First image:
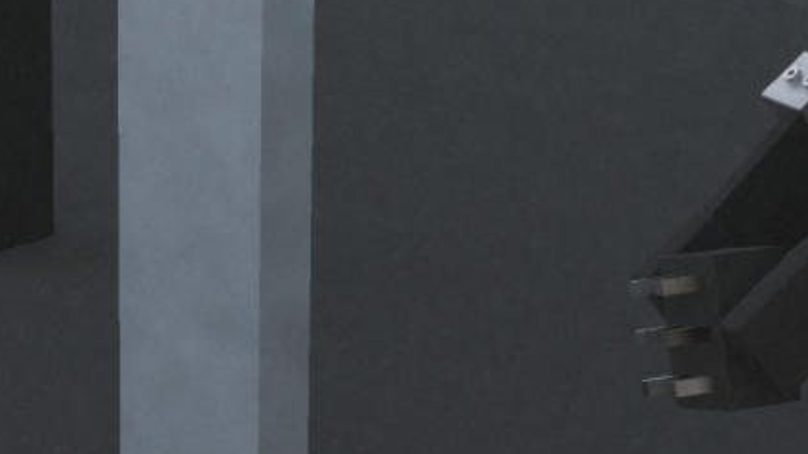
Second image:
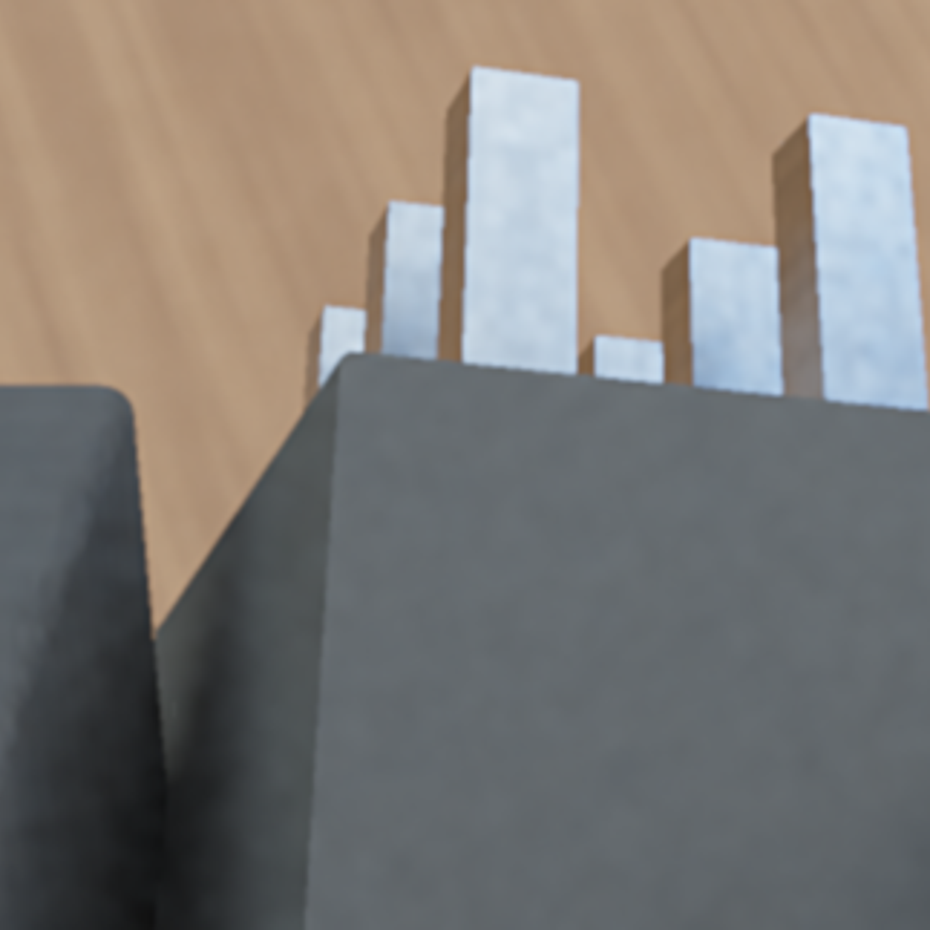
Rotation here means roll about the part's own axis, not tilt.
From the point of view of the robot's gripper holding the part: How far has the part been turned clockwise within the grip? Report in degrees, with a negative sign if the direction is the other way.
17.9
